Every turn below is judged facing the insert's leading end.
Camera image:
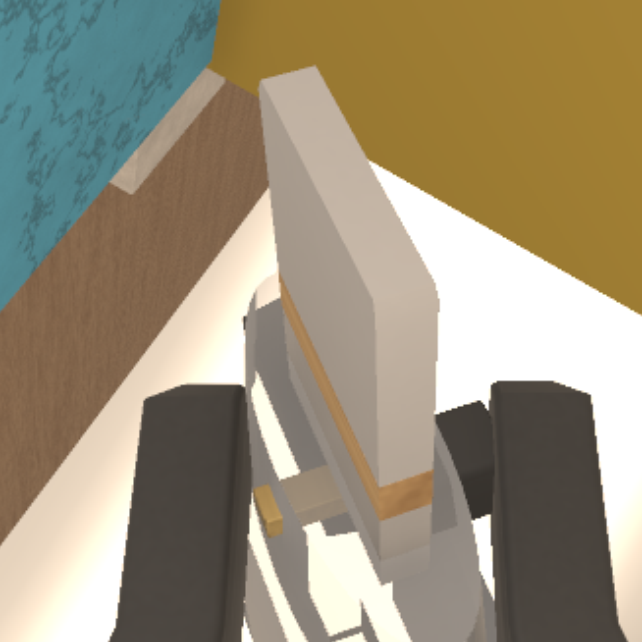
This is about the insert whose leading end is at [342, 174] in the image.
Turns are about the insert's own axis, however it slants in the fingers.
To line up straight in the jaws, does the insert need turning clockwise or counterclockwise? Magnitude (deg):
Clockwise, 21°
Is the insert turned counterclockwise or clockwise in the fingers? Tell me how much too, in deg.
Counterclockwise, 21°
